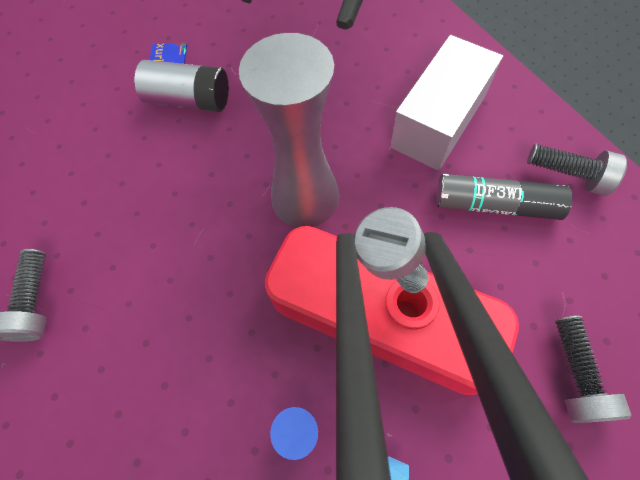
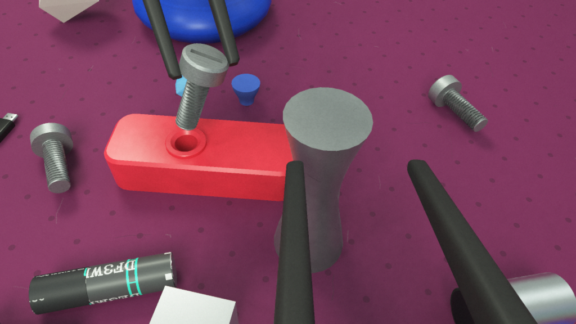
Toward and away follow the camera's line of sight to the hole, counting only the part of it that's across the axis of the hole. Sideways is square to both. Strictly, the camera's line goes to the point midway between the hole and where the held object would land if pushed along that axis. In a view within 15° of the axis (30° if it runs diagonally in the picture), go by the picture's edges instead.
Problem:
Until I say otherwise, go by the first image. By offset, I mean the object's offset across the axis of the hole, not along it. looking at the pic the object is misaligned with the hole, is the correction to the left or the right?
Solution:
to the right

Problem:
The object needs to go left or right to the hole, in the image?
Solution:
Right

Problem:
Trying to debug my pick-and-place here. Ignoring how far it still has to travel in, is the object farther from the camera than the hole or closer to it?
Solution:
Farther

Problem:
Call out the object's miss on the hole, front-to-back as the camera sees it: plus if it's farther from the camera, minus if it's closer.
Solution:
+2.8 mm

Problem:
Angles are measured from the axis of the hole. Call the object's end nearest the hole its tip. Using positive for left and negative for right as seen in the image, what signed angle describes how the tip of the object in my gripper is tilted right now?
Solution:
-18°

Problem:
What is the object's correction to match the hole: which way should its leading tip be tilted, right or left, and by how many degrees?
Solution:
Left, 18 degrees

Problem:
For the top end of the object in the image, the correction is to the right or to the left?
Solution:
right
